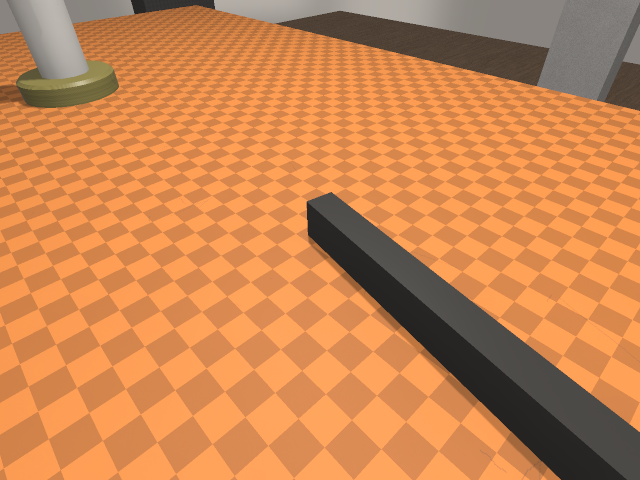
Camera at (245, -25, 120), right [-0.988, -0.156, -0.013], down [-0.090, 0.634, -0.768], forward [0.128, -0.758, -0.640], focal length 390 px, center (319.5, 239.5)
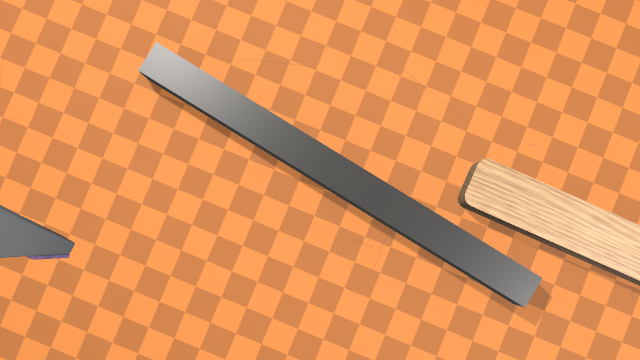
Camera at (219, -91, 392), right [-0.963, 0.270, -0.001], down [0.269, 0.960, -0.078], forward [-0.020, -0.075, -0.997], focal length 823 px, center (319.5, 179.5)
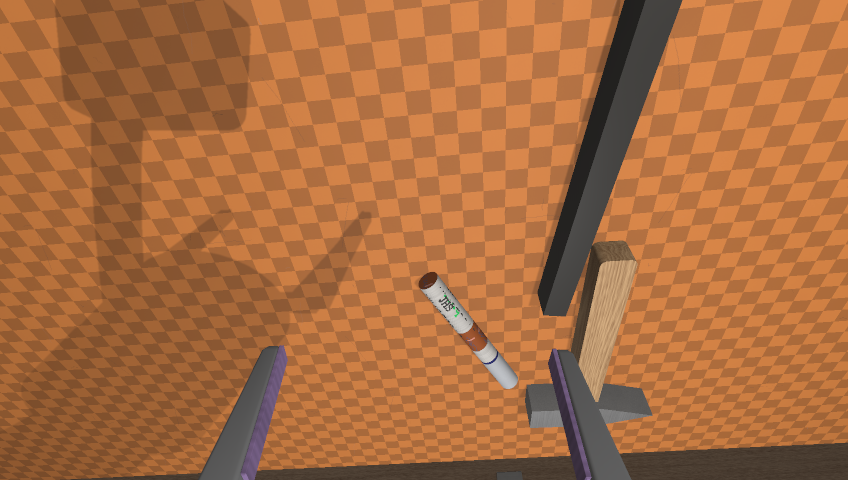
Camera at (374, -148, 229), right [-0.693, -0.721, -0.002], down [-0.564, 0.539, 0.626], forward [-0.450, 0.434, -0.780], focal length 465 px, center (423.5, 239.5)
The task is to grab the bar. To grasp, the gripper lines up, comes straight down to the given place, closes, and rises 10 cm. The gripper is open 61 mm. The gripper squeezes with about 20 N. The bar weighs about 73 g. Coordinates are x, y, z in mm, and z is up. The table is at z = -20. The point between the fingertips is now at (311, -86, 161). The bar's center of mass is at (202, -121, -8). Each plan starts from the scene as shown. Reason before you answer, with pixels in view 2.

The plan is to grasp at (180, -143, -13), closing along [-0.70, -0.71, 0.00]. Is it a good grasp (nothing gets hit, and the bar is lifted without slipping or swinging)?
Open fingertips: (338, 174) and (397, 67)
Their height above the table: 7 mm
Way in: a finger hits the bar at (334, 169).
Answer: No.

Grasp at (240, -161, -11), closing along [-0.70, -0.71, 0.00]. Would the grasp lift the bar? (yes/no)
Open fingertips: (210, 173) and (270, 65)
Their height above the table: 9 mm
Way in: clear.
The fingers overlap it by 14 mm from their tips.
Width at the pads: 15 mm
Once gripped, the pads press on it head-on.
Weight: about 73 g
Center of mass: (337, 175), 56 mm horizontally from the middle of where it's gripped
The pads can hold that.
Answer: yes

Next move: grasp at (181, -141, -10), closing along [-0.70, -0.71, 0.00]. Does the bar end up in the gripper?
Open fingertips: (337, 180) and (396, 72)
Their height above the table: 10 mm
Way in: a finger hits the bar at (333, 175).
Answer: No.

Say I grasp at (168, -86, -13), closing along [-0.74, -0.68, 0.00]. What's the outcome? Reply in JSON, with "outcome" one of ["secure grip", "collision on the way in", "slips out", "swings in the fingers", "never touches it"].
Open fingertips: (390, 277) and (454, 172)
Their height above the table: 7 mm
Way in: clear.
The fingers overlap it by 16 mm from their tips.
Width at the pads: 15 mm
Once gripped, the pads press on it head-on.
Weight: about 73 g
Center of mass: (337, 175), 48 mm horizontally from the middle of where it's gripped
The pads can hold that.
Answer: {"outcome": "secure grip"}
